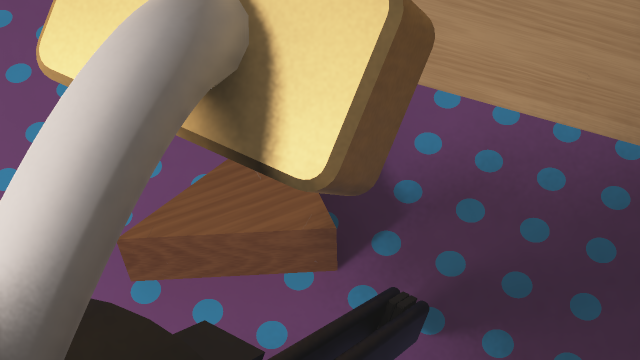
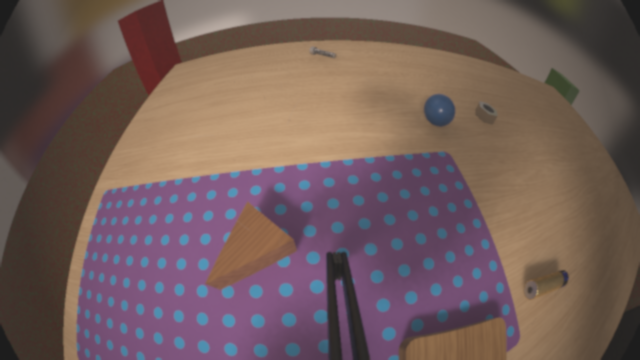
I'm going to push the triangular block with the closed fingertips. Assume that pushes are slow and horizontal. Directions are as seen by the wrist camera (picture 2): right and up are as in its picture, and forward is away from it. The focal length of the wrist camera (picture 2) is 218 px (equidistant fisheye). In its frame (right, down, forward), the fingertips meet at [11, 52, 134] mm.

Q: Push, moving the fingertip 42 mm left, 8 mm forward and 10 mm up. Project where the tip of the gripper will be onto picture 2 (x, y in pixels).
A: [273, 241]

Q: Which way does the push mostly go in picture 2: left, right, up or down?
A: left

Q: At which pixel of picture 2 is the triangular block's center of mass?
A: [252, 246]

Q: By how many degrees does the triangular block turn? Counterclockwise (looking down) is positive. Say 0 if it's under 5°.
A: 29
